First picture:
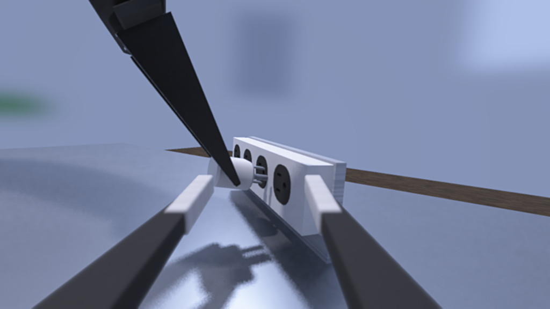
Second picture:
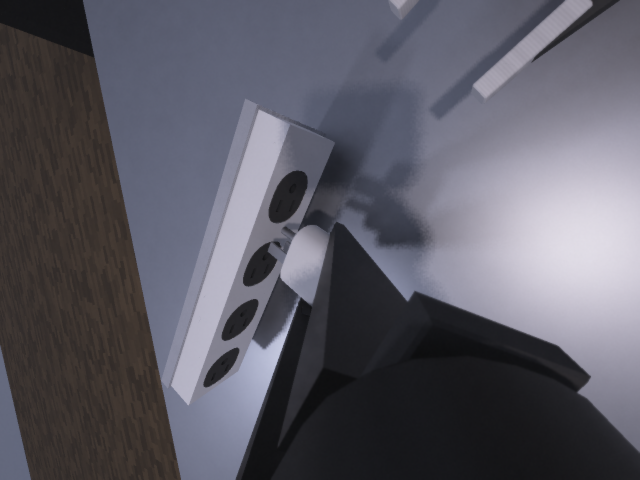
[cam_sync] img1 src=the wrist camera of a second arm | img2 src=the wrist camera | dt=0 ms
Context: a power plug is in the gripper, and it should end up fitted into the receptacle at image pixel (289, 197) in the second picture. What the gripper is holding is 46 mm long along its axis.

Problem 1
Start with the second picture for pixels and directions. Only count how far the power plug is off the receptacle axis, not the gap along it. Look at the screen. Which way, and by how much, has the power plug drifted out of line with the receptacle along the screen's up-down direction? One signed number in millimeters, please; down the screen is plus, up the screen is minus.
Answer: +22.7 mm
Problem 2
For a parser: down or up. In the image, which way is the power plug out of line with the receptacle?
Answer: down
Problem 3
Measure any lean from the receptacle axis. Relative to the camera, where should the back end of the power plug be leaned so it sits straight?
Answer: Away from the camera
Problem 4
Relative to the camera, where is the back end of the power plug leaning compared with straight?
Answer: Toward the camera
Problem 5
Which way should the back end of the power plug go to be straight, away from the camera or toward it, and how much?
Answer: Away from the camera, 9 degrees.
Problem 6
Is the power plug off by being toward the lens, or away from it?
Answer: Away from the lens, 8.3 mm.
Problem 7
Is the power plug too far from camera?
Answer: Yes
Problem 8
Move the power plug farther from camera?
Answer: No
